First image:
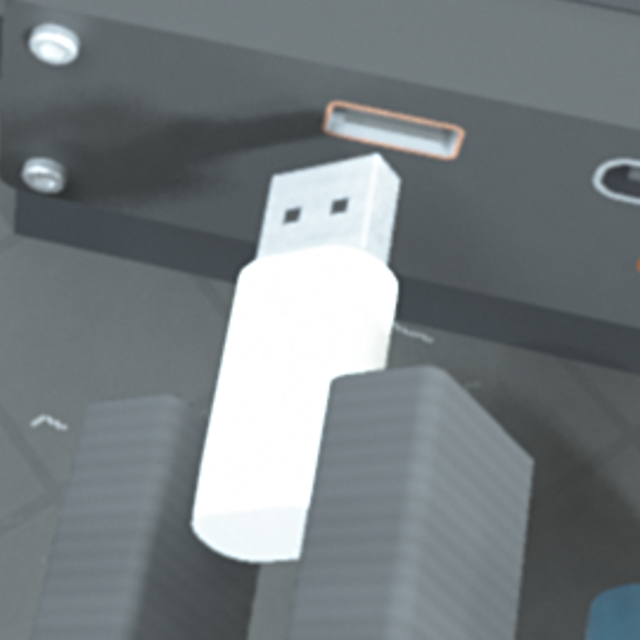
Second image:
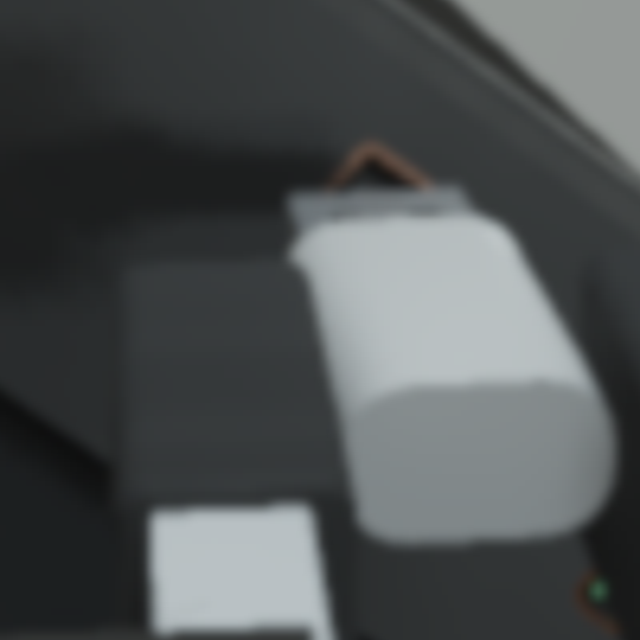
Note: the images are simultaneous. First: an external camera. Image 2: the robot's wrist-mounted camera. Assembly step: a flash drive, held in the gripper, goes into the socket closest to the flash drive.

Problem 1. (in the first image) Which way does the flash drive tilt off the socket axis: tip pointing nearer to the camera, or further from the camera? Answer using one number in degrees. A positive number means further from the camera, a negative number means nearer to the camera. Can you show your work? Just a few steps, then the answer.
Tip at [335, 177]
30 mm back along its center line: [289, 443]
If it were straight, that would be at [286, 452]
The difference has a component of 8.4 px nearer to the camera
At about 4.75 px/mm, that's 8.4 / 4.75 = 1.8 mm
Its tail end leans asin(1.8 / 30) = 3° that way, so its tip points further from the camera
Answer: 3
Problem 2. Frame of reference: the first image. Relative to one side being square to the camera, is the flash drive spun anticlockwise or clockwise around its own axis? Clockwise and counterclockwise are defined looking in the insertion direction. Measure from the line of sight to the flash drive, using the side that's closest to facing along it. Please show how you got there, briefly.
Across its tip, its midline runs from [283, 187] to [389, 165]
Square to the camera, that would run from [275, 165] to [396, 188]
So it's rolled about 36° anticlockwise
Answer: Anticlockwise
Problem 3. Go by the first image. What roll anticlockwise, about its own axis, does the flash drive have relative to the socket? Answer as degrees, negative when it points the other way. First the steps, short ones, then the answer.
Across its tip, its midline runs from [283, 187] to [389, 165]
Matched to the socket, that would run from [275, 164] to [396, 190]
So it's rolled about 39° anticlockwise
Answer: 39
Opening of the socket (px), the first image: [392, 130]
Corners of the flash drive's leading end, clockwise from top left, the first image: [272, 175], [378, 152], [400, 179], [295, 200]
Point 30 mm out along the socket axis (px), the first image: [349, 397]
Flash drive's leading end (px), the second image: [374, 222]
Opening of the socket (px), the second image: [415, 224]
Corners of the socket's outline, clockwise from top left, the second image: [369, 147], [505, 246], [461, 299], [324, 201]
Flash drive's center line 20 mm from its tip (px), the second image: [420, 329]
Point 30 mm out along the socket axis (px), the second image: [476, 409]
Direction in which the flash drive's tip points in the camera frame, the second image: [-0.09, -0.18, 0.98]
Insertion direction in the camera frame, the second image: [-0.05, -0.23, 0.97]
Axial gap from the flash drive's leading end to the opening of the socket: 6.8 mm
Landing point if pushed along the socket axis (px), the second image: [364, 187]
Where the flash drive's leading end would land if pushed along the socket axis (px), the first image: [345, 120]
